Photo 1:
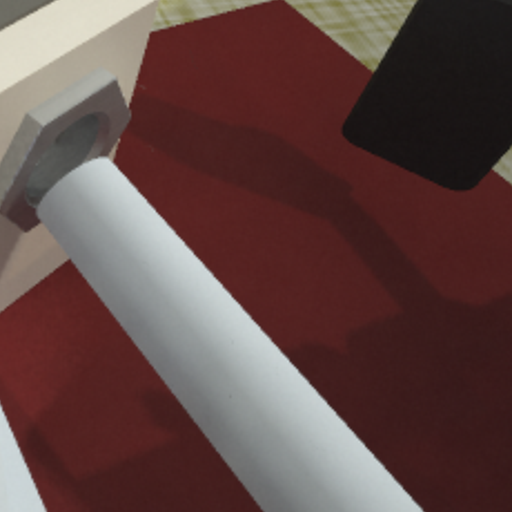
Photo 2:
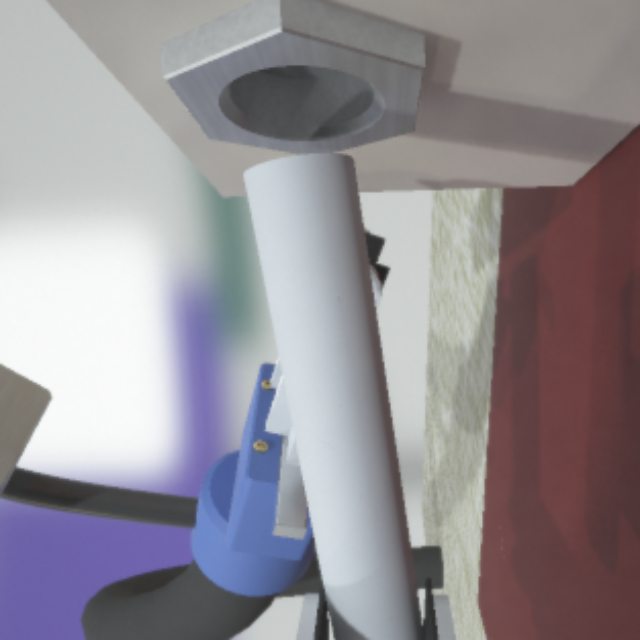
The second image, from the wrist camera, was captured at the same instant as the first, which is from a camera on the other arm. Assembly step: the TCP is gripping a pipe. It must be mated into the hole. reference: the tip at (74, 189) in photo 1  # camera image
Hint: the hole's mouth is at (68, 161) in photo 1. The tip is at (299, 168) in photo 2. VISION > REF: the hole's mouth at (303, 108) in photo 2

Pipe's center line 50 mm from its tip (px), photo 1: (223, 370)
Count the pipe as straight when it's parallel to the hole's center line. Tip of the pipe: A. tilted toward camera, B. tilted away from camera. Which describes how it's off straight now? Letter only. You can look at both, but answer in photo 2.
A
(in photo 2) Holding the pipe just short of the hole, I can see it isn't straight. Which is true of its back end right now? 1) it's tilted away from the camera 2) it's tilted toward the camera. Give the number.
1
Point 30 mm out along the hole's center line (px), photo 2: (310, 274)
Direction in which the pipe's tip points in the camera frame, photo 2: [-0.15, -0.96, -0.25]
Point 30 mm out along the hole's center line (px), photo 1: (163, 237)
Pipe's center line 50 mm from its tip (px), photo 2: (340, 409)
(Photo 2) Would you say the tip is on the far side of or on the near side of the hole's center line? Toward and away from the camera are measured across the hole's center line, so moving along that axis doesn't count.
Far side
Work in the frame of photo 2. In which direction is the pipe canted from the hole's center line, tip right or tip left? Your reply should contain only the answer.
Left
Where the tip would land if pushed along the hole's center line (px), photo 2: (297, 125)
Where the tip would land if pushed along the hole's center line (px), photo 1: (50, 169)
